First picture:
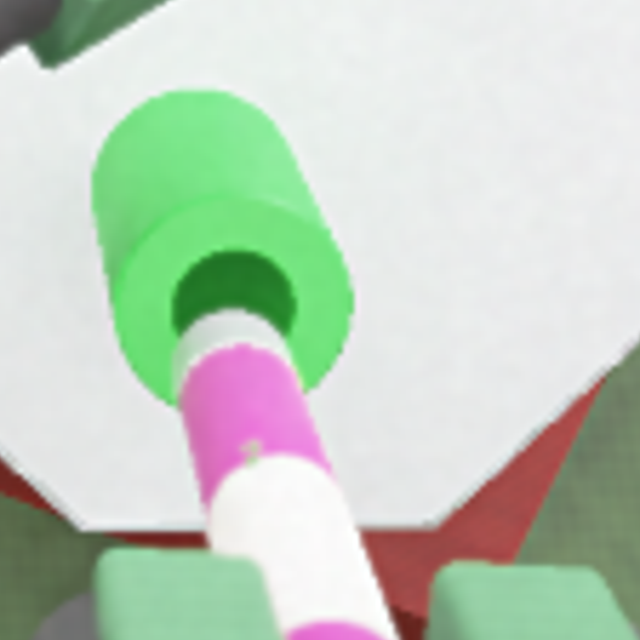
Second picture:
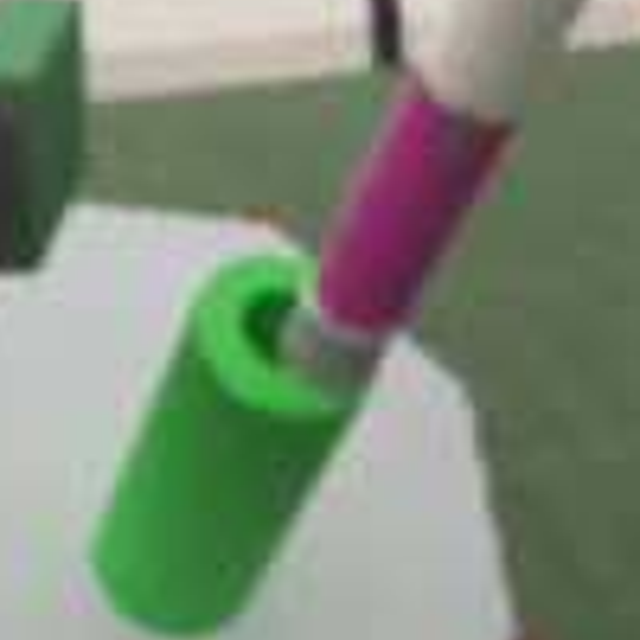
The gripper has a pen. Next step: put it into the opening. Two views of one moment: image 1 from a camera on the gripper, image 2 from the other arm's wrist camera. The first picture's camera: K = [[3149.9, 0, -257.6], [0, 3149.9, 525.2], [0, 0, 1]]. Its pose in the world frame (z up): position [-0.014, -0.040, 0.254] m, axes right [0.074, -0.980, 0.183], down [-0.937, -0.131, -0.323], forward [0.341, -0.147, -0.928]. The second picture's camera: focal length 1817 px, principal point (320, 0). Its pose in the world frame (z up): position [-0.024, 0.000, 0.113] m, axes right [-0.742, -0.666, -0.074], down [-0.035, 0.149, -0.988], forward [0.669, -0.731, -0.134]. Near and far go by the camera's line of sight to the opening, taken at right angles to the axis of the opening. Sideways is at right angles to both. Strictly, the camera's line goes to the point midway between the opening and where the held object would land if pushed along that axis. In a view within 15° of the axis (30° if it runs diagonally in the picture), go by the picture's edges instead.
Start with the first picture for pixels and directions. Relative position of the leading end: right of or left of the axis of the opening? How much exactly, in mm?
left, 1.4 mm
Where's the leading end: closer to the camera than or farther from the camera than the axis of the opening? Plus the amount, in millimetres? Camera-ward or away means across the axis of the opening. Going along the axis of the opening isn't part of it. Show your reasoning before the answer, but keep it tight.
The first picture: leading end at (228, 364), opening at (233, 309)
The second picture: leading end at (324, 361), opening at (290, 329)
Let g be the gap along the axis, d the offset away from the first picture's camera, and s the offset to the right in the first picture
s ≈ -1.4 mm
In the first picture it looks 3.5 mm out along the axis: 0.27 g + 0.96 d + 0.01 s = 3.5
In the second picture it looks -0.9 mm out along the axis: 0.65 g + 0.01 d + 0.76 s = -0.9
Solving: g = 0.2 mm, d = 3.6 mm
Answer: farther, 3.6 mm
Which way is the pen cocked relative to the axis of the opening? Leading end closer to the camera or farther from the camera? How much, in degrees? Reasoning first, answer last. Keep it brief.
If it were straight, the pen would be seen about 17° from end-on
It's seen about 17° from end-on
Its rear end leans 17 - 17 = 0°
Answer: 0°
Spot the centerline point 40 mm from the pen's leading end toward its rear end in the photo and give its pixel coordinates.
(289, 561)
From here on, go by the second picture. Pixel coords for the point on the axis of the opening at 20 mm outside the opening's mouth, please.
(370, 170)
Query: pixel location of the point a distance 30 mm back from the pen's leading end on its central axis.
(457, 112)
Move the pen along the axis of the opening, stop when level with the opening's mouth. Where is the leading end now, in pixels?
(324, 362)
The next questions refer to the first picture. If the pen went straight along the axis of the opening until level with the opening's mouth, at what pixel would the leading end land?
(228, 363)
